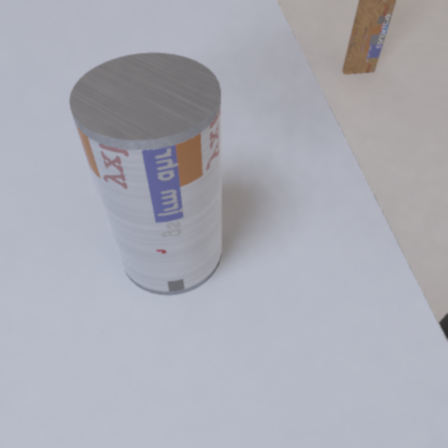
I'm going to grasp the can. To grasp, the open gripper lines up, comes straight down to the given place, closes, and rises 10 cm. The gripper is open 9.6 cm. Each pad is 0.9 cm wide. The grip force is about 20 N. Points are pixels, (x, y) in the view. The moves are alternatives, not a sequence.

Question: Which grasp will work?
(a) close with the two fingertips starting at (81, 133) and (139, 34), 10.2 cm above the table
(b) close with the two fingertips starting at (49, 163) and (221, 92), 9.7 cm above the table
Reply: (b)

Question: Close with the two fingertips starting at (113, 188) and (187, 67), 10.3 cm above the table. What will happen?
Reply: It's held firmly, and lifts cleanly.

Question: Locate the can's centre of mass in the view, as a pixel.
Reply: (161, 187)

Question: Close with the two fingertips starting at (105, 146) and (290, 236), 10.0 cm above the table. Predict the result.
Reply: A finger hits the can on the way in.

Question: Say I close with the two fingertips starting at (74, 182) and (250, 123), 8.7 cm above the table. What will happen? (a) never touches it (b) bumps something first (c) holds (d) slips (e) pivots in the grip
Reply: c

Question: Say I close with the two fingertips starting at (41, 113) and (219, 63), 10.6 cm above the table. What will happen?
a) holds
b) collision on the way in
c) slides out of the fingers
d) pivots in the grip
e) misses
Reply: c
